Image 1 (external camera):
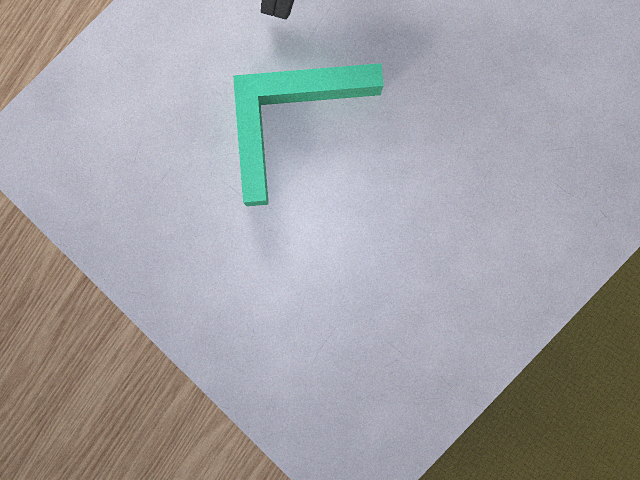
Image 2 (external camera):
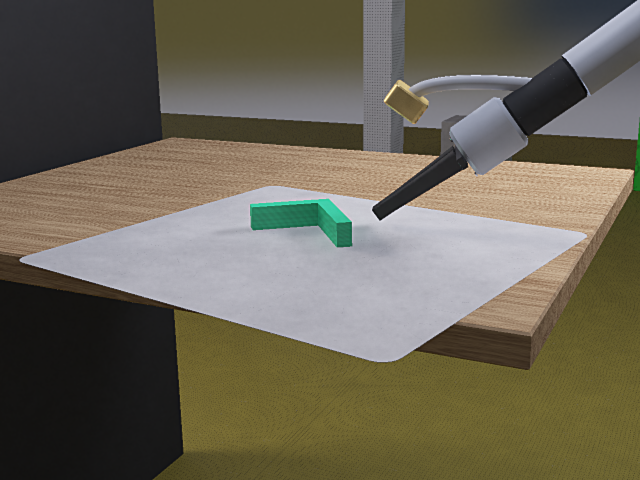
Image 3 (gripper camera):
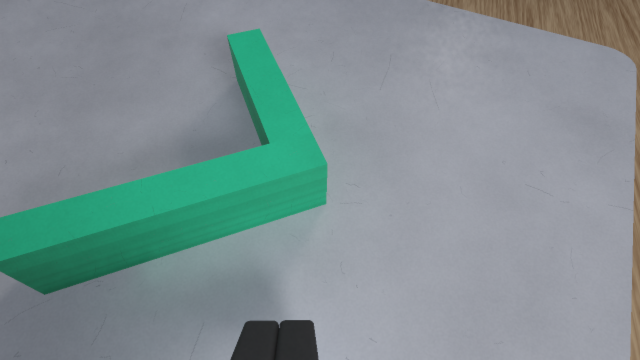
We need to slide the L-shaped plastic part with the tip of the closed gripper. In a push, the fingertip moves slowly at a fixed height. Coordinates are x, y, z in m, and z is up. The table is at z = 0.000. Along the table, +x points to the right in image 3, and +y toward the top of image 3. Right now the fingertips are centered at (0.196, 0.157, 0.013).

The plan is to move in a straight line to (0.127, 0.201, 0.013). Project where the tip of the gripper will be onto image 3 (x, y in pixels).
(86, 205)

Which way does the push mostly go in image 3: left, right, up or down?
left

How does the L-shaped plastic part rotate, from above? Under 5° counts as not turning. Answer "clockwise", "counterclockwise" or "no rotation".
clockwise

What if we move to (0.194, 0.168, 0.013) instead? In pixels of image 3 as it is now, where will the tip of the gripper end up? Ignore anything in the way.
(274, 304)

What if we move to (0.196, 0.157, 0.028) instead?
(274, 328)

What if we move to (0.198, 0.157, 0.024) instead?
(283, 332)

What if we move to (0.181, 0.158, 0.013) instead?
(224, 341)

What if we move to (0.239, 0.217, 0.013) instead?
(408, 168)
